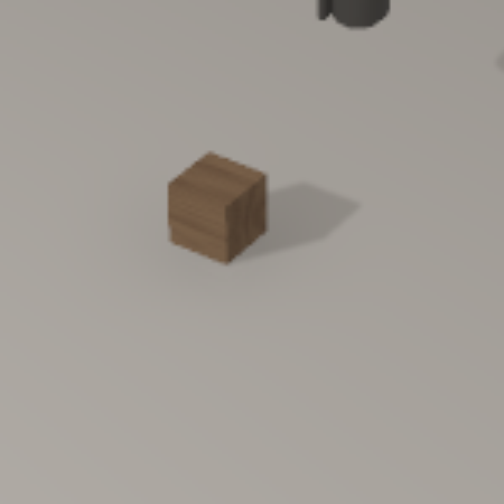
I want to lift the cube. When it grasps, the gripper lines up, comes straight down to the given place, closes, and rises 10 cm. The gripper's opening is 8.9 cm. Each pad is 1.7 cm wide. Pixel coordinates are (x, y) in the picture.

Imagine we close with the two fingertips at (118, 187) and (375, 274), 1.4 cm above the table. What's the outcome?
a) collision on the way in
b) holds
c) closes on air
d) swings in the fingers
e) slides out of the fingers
b
